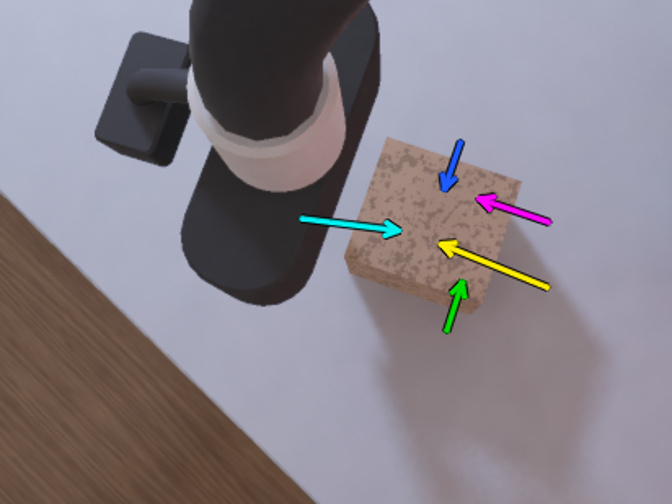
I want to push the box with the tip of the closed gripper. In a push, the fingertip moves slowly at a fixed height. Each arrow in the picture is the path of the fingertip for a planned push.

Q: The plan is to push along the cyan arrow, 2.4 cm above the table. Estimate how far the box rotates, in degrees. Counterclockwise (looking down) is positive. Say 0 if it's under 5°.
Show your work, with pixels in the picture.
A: The push goes from (302, 218) to (398, 230).
In the picture, it goes mostly right.
The center of mass is at (430, 230). Projected to the push's height, it's at (429, 234).
The push's line passes through the center of mass.
Pushing right, through the center of mass, slides it with almost no turn.
Answer: 0
